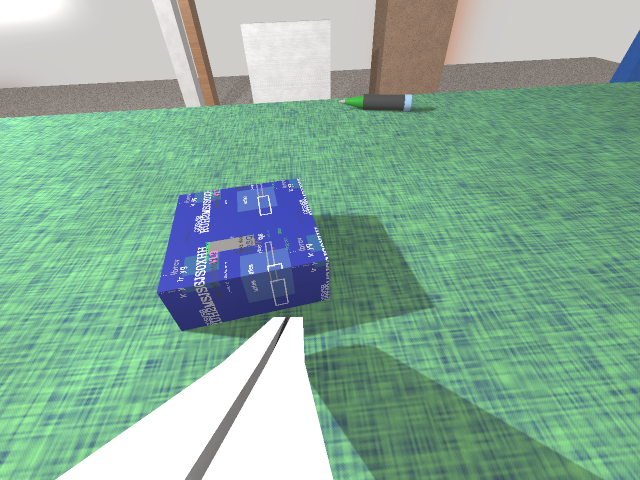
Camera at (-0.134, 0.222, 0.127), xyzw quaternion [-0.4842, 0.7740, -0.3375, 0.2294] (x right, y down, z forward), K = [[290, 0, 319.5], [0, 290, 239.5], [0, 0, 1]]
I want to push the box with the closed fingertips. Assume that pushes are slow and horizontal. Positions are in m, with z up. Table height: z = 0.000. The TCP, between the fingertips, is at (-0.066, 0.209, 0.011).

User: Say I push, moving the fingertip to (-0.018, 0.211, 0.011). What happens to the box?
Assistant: It slides along with almost no turn.
